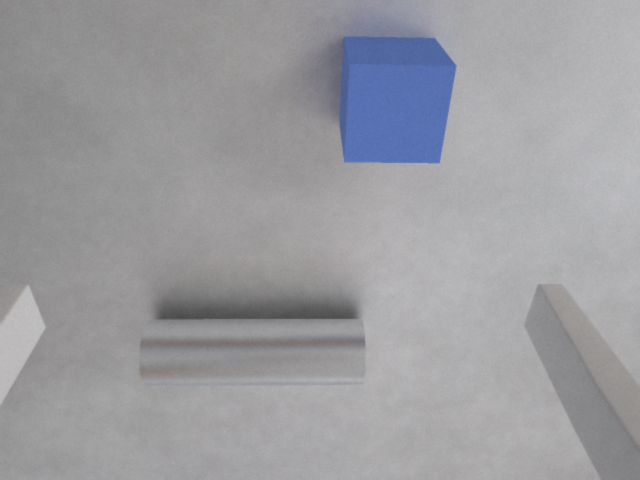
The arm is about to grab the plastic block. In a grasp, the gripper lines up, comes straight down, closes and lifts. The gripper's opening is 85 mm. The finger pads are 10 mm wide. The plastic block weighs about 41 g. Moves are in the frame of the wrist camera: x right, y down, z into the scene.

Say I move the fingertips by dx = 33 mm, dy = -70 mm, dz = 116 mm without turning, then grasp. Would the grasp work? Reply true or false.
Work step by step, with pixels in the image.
Open fingertips: (282, 91) and (496, 92)
Their height above the table: 7 mm
Way in: clear.
The fingers overlap it by 28 mm from their tips.
Width at the pads: 35 mm
Once gripped, the pads press on it head-on.
Weight: about 41 g
Center of mass: (390, 98), 1 mm horizontally from the middle of where it's gripped
The pads can hold that.
Answer: true

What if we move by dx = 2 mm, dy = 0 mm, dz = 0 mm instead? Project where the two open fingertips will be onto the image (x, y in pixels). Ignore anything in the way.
(46, 307) and (539, 305)

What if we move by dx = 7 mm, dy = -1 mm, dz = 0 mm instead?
(79, 299) and (571, 298)

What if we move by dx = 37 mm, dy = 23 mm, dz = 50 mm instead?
(279, 367) and (593, 366)

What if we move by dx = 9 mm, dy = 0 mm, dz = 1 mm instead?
(90, 306) and (576, 305)

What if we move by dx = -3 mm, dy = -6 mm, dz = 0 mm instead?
(20, 270) and (513, 270)

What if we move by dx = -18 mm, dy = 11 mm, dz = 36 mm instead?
(45, 335) and (398, 334)
